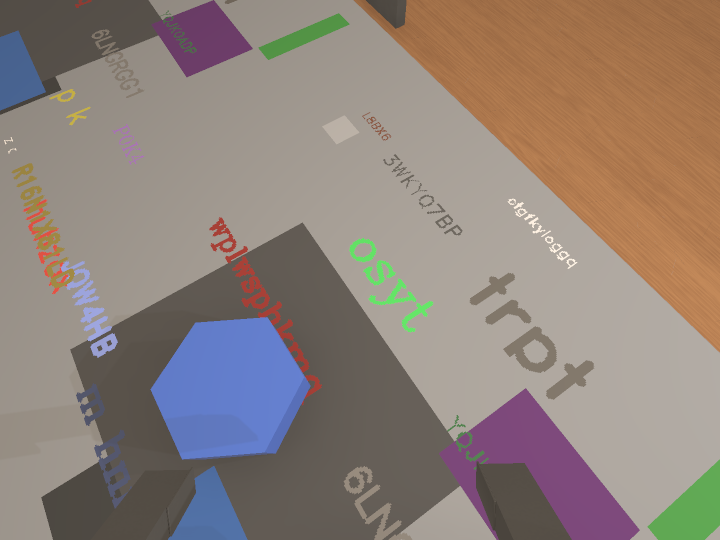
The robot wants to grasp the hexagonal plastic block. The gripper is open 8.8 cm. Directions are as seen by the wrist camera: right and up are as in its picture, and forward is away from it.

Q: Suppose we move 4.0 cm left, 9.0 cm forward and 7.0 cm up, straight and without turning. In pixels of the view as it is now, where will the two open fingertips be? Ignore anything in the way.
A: [188, 261] and [353, 257]

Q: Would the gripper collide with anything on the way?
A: No

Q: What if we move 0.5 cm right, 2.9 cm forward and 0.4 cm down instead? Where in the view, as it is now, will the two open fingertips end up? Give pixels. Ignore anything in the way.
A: [238, 452] and [467, 447]

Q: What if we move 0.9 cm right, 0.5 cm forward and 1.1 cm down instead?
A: [229, 507] and [501, 502]
